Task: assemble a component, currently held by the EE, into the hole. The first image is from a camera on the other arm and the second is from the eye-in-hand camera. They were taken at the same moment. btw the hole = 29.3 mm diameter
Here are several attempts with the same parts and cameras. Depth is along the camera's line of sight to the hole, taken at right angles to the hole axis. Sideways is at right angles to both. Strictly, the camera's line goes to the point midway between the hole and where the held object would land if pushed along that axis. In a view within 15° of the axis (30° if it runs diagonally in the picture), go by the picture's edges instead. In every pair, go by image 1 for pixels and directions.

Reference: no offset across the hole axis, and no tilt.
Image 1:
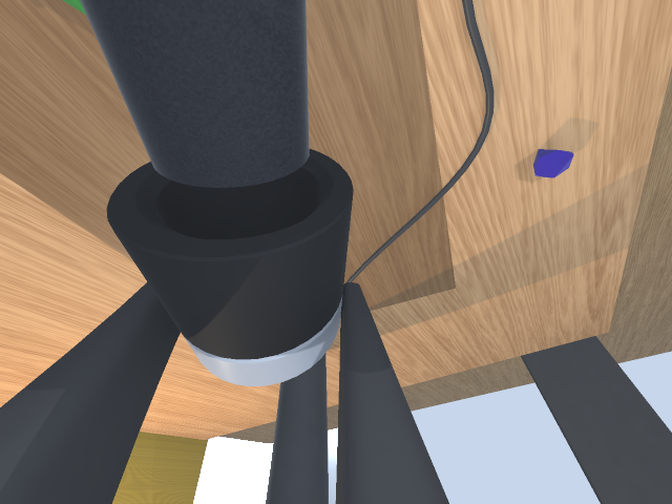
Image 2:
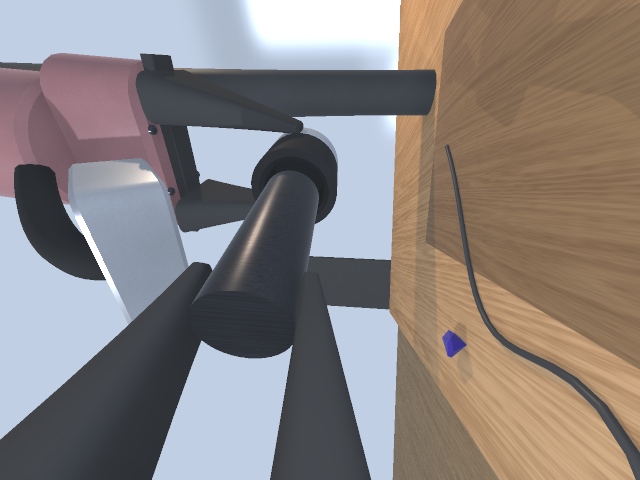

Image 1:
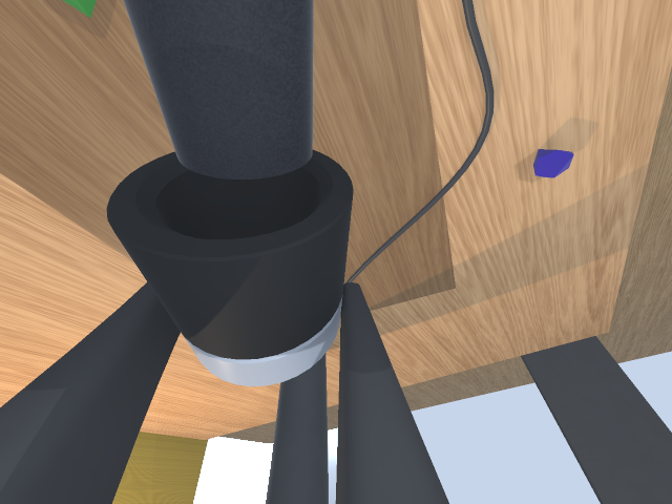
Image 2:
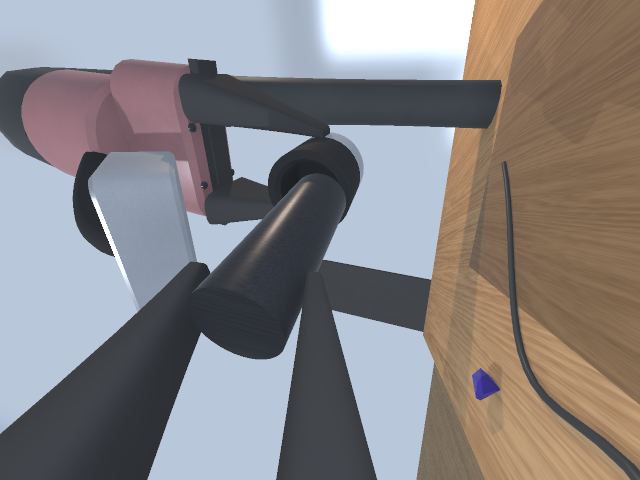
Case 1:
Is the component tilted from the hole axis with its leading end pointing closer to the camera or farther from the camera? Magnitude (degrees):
0°
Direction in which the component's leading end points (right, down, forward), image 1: [-0.08, 0.74, 0.67]

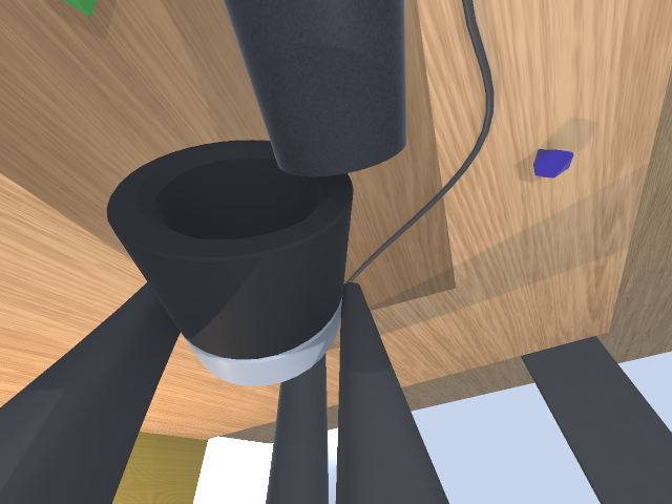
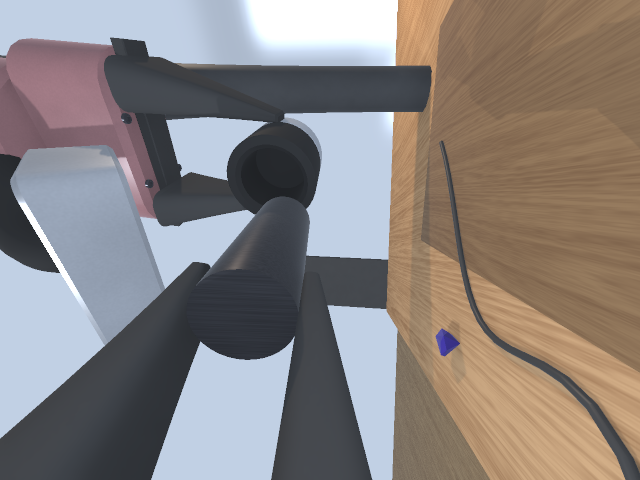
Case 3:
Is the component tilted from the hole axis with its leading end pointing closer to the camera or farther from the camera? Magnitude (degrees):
Closer, 6°
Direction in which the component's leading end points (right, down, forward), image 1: [0.17, 0.77, 0.62]
